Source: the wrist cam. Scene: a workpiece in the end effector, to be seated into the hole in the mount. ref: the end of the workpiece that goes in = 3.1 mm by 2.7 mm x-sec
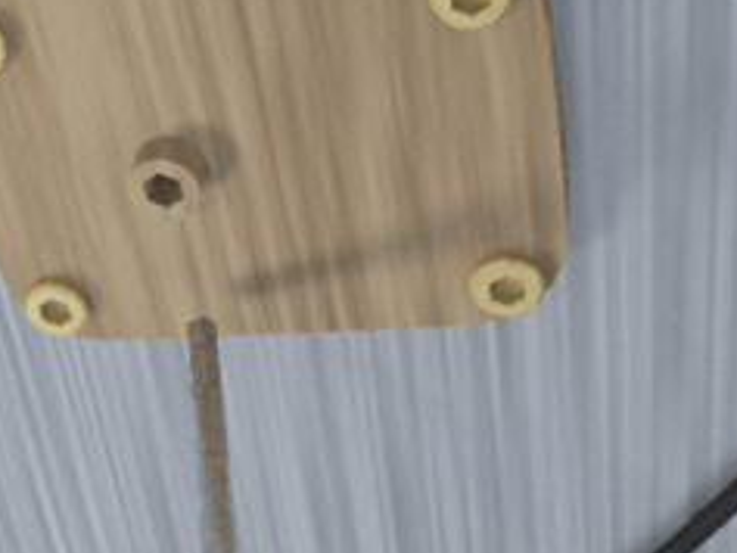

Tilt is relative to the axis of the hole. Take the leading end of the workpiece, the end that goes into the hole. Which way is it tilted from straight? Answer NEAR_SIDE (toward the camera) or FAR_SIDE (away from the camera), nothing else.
FAR_SIDE
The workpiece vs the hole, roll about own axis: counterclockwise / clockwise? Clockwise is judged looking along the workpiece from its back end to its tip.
Clockwise
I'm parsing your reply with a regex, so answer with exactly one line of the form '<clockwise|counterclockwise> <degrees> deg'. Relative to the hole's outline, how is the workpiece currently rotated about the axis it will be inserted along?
clockwise 11.8 deg
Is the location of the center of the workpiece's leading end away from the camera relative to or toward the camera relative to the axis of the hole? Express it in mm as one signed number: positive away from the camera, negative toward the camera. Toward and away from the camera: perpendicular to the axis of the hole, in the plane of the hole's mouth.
+14.0
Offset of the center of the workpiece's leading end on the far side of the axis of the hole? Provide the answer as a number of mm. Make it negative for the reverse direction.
+14.0
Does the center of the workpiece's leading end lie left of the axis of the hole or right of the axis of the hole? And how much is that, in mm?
6.9 mm right
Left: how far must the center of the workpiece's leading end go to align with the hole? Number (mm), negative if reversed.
+6.9
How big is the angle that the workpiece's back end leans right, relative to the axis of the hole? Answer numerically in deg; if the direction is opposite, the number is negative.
+11.9
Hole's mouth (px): (163, 190)
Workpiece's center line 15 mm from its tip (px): (210, 435)
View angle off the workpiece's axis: 38.6 degrees
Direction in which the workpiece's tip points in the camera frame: [0.03, -0.61, 0.79]
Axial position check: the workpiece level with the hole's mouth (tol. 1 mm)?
Yes
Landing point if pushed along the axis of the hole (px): (202, 325)
